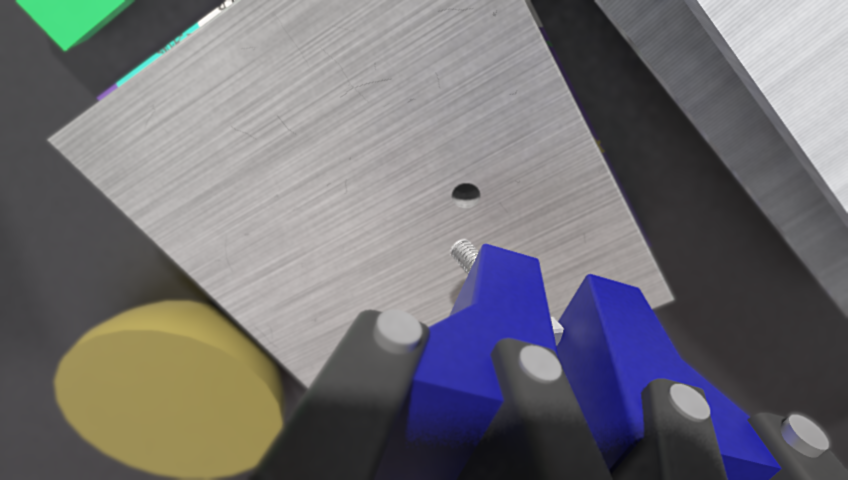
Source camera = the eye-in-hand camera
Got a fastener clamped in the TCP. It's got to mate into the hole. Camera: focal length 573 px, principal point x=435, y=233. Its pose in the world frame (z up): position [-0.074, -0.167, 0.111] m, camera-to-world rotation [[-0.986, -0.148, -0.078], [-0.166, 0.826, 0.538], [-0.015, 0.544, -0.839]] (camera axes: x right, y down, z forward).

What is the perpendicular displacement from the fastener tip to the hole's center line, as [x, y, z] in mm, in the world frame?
[-0.2, -5.8, 0.0]
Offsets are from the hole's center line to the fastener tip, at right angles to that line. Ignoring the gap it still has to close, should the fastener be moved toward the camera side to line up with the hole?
Yes
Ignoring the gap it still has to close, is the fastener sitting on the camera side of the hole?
No
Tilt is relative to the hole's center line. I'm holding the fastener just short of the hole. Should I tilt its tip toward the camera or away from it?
Away from the camera.
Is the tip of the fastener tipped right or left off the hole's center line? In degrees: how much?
31.8 degrees left
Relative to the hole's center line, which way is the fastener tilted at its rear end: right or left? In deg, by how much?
31.8 degrees right
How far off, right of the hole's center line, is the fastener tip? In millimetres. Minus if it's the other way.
-2
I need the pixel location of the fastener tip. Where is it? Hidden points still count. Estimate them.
x=459, y=247
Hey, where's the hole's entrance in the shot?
x=466, y=195
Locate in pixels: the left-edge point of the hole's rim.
x=451, y=196
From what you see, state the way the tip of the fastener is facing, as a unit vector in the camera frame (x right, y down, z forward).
[-0.53, -0.61, 0.59]
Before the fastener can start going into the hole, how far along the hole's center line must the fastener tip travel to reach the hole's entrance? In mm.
8 mm
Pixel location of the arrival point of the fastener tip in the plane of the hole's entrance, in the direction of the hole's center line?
x=458, y=222
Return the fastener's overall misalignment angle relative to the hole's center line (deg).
35.0
